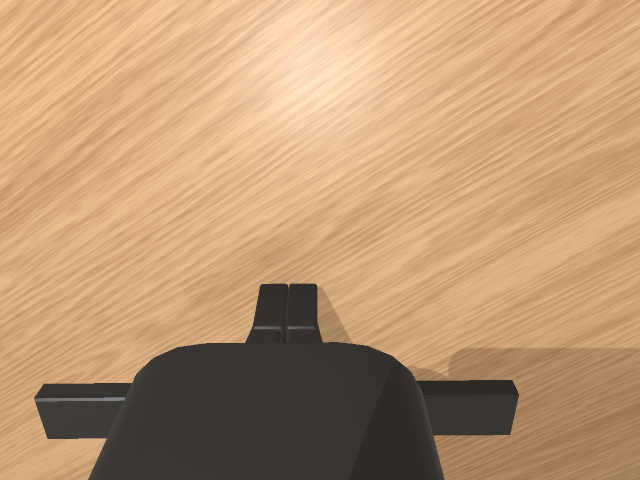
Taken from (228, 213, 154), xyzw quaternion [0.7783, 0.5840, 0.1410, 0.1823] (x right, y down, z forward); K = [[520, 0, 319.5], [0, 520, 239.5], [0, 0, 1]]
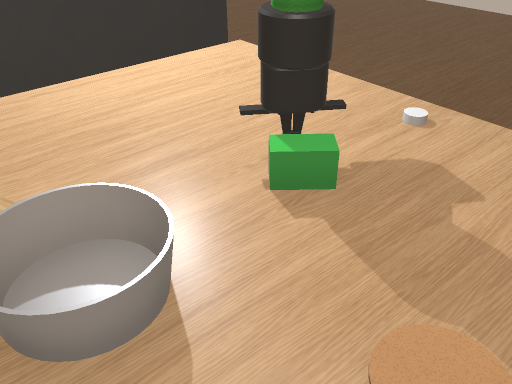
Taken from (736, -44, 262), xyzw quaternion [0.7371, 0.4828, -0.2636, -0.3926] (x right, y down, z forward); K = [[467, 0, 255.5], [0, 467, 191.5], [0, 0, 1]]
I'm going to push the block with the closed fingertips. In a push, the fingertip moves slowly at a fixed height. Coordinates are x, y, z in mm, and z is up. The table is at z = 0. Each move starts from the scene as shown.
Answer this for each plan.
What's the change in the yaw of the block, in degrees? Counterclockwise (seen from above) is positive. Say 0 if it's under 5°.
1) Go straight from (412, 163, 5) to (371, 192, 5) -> 44
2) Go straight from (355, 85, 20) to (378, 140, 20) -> 17
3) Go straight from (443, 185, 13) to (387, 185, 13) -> 17
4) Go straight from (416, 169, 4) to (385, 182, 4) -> 20
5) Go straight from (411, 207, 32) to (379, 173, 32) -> 0
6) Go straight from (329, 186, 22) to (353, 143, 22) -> 22
